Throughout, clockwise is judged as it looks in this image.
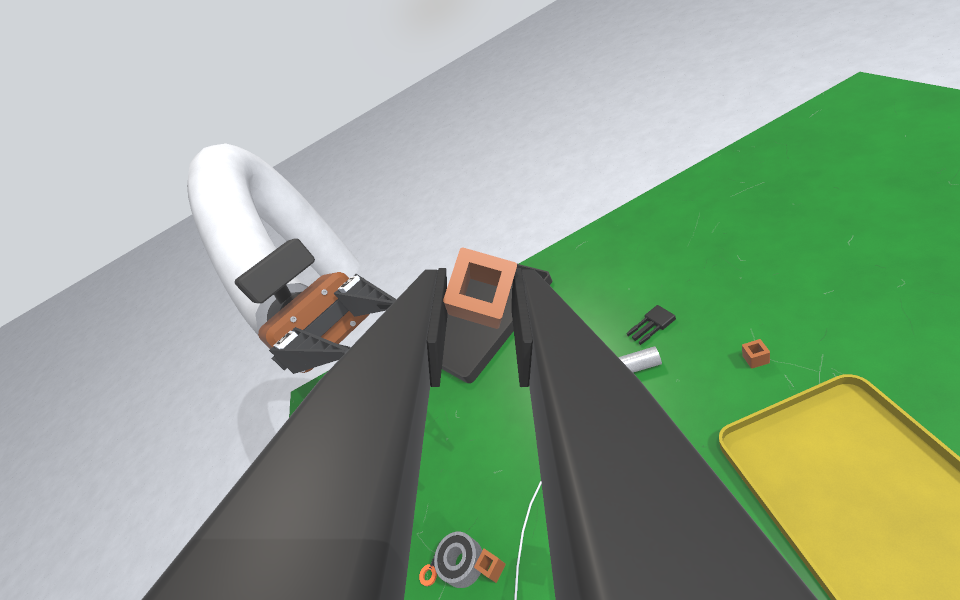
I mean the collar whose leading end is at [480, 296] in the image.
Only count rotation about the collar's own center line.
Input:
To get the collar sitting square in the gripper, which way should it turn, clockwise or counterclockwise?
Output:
Counterclockwise
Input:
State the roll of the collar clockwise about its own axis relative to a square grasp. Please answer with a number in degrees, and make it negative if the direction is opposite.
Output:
+16.7
